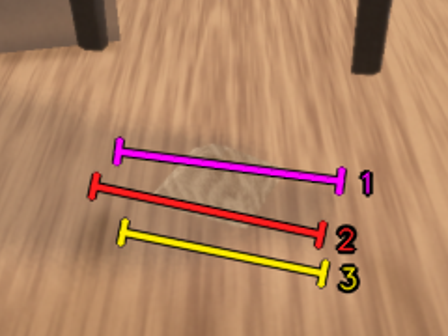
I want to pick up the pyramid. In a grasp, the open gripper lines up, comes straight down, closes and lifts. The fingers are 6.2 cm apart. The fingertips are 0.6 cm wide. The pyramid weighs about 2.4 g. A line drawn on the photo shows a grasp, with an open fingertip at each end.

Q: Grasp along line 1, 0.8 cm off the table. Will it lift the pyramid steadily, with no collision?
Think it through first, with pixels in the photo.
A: Open fingertips: [118, 151] and [340, 181]
Way in: clear.
The fingers overlap it by 0.4 cm from their tips.
They meet a corner or a slope.
That's too steep for friction to hold.
Answer: No
